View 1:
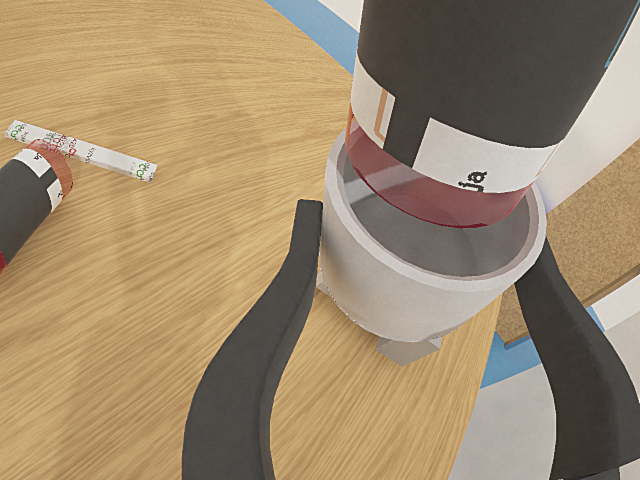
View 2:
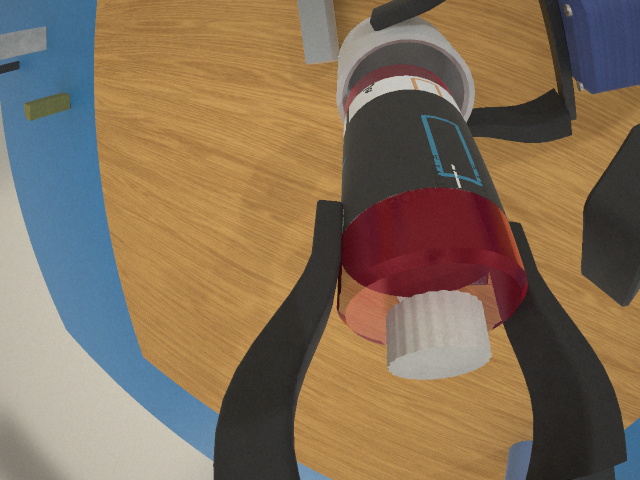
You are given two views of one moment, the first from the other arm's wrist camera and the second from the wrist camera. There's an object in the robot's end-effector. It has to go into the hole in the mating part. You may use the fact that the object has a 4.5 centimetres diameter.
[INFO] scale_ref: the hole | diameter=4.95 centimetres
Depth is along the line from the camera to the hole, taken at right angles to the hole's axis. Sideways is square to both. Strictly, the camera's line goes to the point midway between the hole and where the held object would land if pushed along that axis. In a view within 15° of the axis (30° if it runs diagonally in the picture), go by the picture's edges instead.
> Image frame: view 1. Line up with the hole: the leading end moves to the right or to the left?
right

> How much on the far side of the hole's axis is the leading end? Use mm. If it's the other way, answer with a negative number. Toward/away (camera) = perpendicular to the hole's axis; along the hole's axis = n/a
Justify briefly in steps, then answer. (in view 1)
View 1: leading end at [436, 156], hole at [445, 180]
View 2: leading end at [399, 112], hole at [407, 100]
Let g be the gap along the axis, d the offset away from view 1's camera, and s the offset to the right in view 1
s ≈ -4.5 mm
In view 1 it looks 4.2 mm out along the axis: 0.73 g + 0.68 d + 0.02 s = 4.2
In view 2 it looks -4.6 mm across the axis (right is positive): -0.95 d + 0.3 s = -4.6
Solving: g = 2.7 mm, d = 3.4 mm
So: 3.4

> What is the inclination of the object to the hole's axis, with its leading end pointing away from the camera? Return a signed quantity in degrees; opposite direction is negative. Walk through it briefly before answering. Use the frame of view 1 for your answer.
If it were straight, the object would be seen about 50° from end-on
It's seen about 51° from end-on
Its rear end leans 51 - 50 = 1° further from the camera, so its leading end points nearer to the camera
So: -1

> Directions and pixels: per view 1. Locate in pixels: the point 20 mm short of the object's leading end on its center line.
[462, 88]

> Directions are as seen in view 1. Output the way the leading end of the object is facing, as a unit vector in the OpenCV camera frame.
[-0.07, 0.53, 0.85]

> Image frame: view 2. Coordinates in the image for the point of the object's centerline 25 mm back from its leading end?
[407, 147]

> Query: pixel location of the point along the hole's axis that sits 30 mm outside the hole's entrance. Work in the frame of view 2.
[419, 140]

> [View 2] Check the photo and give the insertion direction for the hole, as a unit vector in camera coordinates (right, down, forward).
[0.04, -0.77, 0.63]

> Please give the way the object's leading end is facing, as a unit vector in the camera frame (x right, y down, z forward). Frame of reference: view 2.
[0.05, -0.78, 0.63]

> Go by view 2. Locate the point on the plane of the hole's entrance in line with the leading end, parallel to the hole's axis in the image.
[398, 109]

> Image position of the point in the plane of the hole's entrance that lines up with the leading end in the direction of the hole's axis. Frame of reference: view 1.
[432, 163]
